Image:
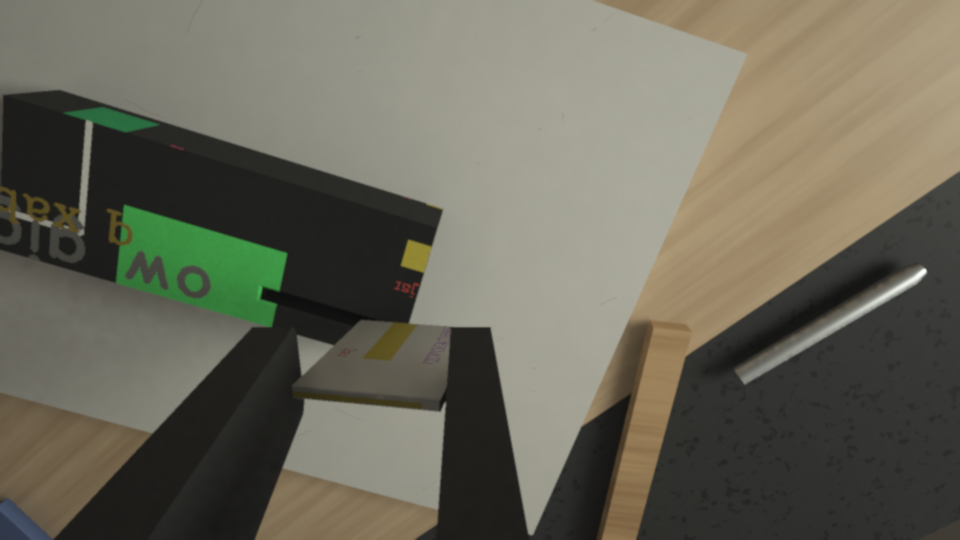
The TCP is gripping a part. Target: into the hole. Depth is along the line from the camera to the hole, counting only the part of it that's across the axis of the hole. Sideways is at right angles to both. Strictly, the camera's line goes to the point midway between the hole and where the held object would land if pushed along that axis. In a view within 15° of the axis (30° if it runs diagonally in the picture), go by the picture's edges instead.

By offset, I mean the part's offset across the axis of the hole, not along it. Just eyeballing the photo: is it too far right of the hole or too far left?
It's too far right.
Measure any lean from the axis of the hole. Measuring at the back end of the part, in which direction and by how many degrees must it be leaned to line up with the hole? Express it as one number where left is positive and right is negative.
-9°
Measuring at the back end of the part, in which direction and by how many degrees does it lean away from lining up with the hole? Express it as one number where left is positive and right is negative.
+9°
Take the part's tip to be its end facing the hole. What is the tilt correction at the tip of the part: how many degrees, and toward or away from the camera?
2° toward the camera
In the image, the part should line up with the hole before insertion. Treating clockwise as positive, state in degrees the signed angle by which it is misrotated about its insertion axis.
-17°
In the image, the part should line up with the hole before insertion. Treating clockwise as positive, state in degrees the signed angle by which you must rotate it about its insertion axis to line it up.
+17°
